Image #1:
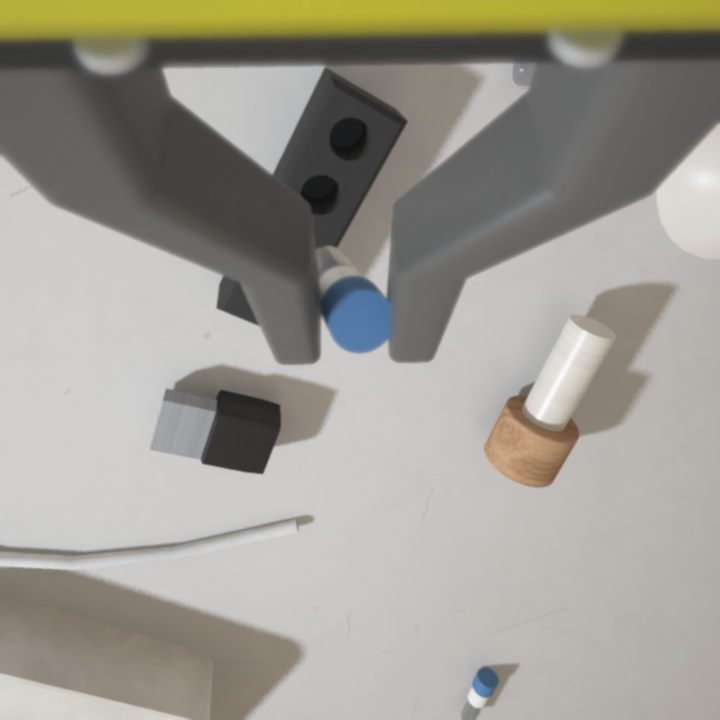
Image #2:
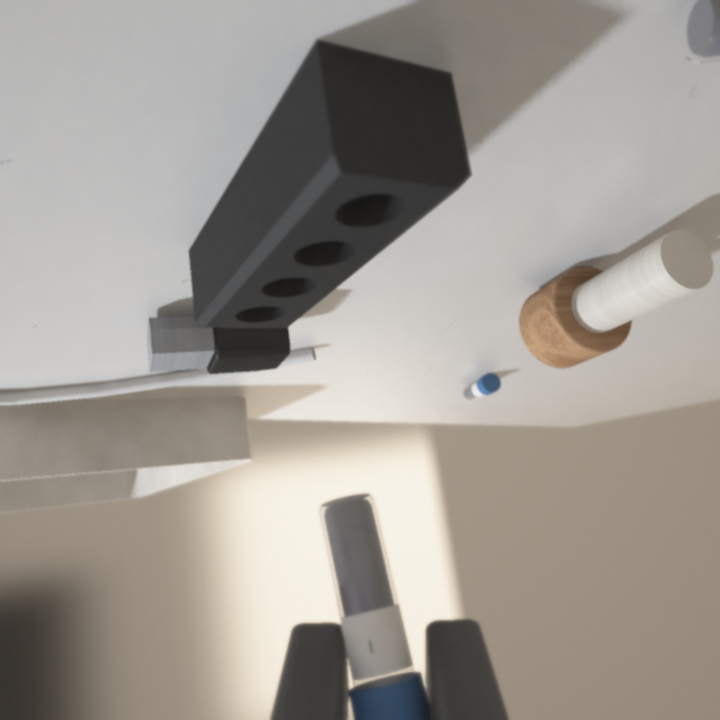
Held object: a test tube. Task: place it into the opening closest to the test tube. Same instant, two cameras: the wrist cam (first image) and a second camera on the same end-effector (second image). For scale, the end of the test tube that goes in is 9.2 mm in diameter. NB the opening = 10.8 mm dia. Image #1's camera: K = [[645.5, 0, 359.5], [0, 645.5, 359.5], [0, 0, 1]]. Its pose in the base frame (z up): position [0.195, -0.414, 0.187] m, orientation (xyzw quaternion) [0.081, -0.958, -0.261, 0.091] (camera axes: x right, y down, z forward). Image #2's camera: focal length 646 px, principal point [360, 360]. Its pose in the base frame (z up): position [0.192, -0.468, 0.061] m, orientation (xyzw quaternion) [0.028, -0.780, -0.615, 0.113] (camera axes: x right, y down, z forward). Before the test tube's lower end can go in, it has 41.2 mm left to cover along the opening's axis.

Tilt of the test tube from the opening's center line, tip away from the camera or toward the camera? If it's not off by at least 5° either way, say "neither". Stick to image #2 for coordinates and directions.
away
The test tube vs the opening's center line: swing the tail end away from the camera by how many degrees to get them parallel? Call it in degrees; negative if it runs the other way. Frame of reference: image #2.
8
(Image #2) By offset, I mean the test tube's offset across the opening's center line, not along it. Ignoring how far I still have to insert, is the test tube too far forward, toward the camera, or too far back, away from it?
It's too far back.
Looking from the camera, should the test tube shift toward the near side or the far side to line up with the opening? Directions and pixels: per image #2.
Near side
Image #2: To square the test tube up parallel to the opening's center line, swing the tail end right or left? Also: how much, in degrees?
5° left
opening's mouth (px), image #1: [320, 195]
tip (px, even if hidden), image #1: [326, 266]
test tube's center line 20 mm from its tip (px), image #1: [344, 294]
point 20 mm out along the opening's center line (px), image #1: [327, 220]
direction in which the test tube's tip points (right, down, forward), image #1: [-0.21, -0.39, 0.90]
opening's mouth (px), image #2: [324, 254]
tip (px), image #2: [345, 500]
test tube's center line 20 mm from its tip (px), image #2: [373, 631]
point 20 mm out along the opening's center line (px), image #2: [340, 367]
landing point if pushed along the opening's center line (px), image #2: [313, 262]
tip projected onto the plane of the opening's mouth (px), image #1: [312, 205]
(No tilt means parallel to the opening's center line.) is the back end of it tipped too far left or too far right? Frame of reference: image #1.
right
